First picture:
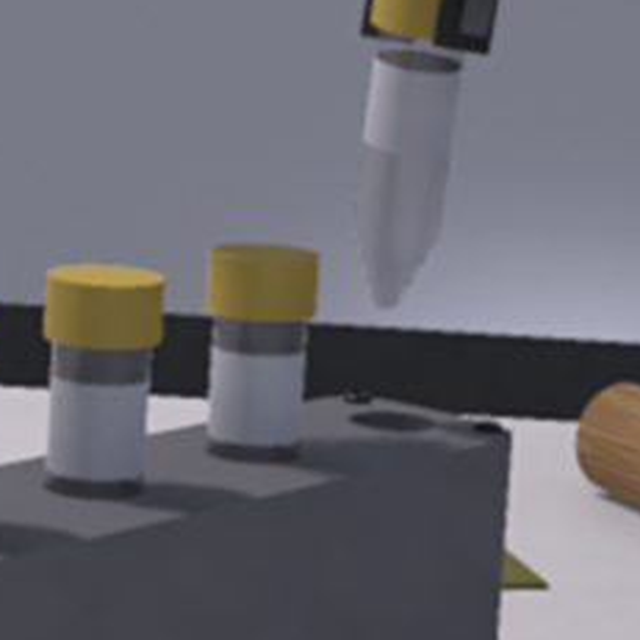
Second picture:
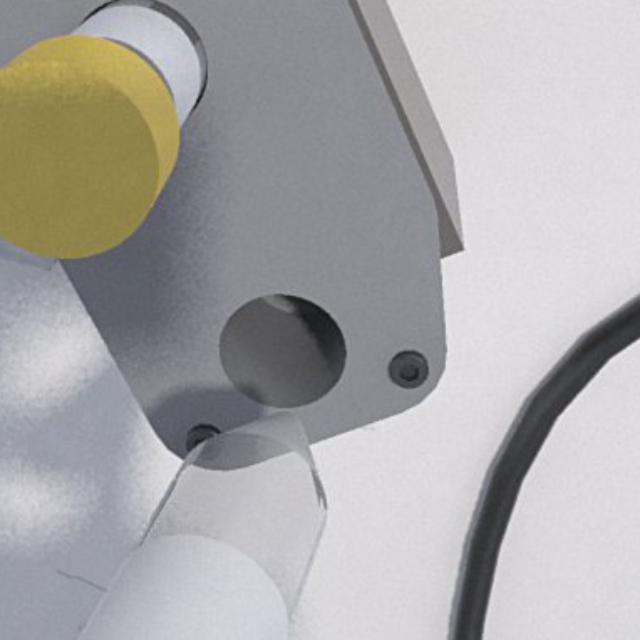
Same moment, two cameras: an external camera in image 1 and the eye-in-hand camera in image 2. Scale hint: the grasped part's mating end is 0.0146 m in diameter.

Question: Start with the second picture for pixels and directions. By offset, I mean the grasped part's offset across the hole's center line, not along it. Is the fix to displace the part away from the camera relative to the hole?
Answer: Yes
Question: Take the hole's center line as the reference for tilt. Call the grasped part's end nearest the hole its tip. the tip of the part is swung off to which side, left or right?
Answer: right
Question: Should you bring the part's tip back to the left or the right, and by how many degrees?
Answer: The left, 9°
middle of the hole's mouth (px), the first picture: (393, 421)
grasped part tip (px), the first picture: (384, 305)
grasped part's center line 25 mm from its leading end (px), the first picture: (404, 163)
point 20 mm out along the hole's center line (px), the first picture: (401, 304)
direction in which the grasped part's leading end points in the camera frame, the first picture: [-0.13, 0.96, 0.24]
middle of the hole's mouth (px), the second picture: (282, 352)
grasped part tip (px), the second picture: (285, 426)
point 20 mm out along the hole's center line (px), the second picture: (263, 445)
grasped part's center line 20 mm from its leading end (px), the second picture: (229, 547)
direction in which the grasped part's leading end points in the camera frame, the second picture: [0.20, -0.33, 0.92]
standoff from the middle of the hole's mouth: 19.4 mm
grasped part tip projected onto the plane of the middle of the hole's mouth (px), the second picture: (301, 338)
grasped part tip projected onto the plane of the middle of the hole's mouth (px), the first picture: (377, 419)
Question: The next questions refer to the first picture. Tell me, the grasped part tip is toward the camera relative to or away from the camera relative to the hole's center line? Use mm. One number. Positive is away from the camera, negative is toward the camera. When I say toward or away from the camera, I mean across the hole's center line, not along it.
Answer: +1.0
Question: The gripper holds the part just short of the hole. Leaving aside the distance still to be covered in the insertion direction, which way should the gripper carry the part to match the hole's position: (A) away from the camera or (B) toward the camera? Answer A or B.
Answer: B
